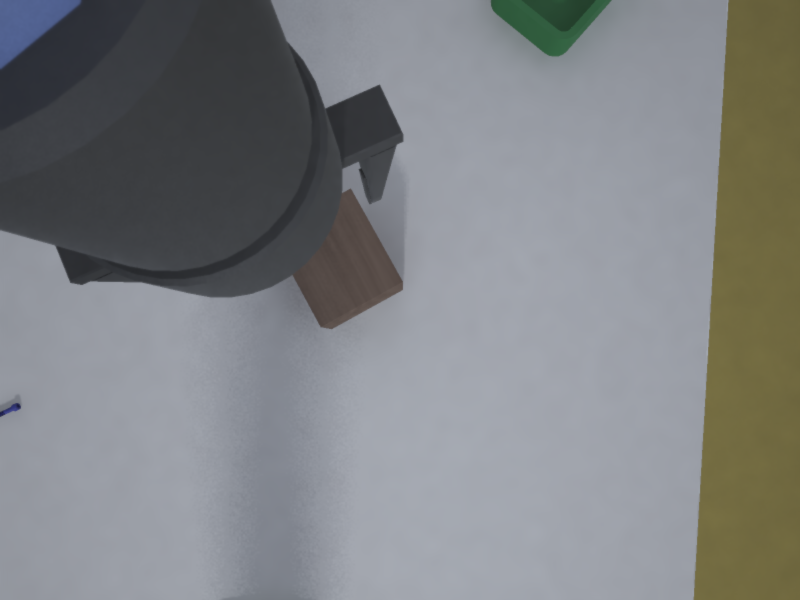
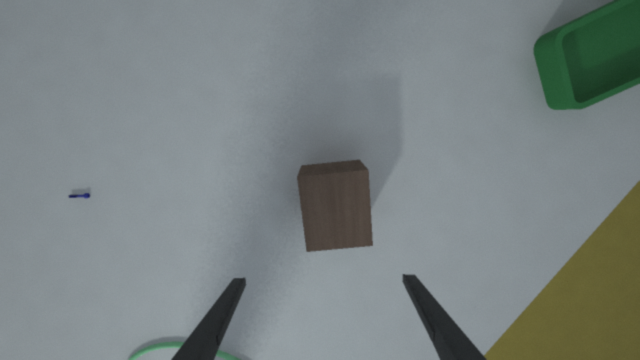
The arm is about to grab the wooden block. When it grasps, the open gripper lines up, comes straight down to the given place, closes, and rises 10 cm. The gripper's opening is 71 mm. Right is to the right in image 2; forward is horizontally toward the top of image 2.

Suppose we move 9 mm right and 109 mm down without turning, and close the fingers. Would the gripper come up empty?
No

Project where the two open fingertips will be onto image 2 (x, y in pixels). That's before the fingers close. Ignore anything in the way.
(291, 202) and (374, 200)

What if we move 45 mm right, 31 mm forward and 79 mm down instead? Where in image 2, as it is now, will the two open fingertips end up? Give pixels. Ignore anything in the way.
(335, 174) and (434, 172)

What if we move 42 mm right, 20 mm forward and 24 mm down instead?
(334, 220) and (470, 217)

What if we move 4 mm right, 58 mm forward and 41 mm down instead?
(266, 142) and (394, 139)

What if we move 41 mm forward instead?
(239, 195) and (409, 191)
